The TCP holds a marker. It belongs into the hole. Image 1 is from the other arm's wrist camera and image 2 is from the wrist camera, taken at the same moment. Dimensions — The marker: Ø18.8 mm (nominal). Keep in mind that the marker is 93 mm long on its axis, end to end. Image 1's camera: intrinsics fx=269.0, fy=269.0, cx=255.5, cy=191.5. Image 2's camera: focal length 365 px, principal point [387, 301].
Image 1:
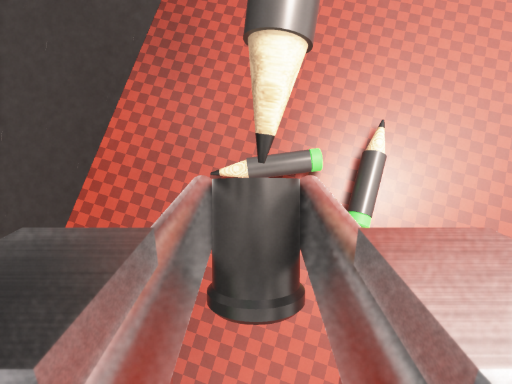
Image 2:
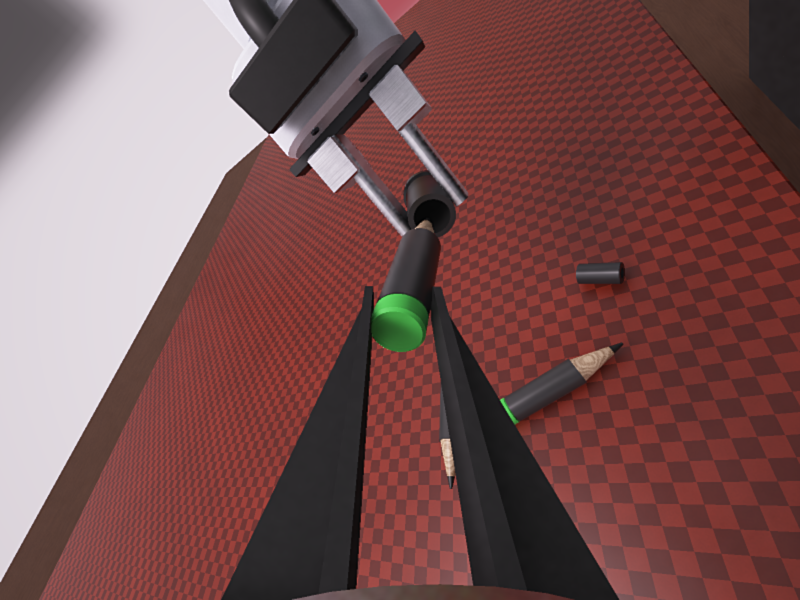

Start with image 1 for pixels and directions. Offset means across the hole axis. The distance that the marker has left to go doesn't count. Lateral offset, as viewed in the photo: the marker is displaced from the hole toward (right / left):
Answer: Right
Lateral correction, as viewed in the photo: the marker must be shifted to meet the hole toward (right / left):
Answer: Left
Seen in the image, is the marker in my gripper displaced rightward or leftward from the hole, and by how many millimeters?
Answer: Rightward, 2 mm
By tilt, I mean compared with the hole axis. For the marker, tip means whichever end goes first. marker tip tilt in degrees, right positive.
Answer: -8
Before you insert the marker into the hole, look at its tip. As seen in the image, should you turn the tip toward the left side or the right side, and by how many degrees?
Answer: The right side, 8 degrees
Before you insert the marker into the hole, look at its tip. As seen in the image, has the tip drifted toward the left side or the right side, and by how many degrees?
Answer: The left side, 8 degrees
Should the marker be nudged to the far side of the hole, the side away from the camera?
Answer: Yes
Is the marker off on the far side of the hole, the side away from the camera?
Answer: No
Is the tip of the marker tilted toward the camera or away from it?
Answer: away
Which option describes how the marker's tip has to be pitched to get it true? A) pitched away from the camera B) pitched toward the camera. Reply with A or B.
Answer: B
